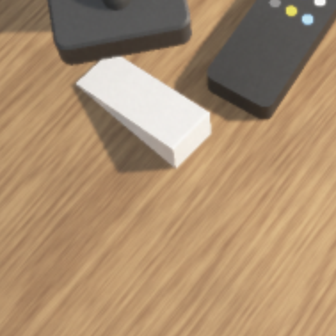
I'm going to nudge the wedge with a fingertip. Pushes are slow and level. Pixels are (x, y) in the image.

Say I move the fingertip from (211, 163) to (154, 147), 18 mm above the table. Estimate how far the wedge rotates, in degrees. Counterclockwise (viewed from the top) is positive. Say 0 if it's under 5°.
-26
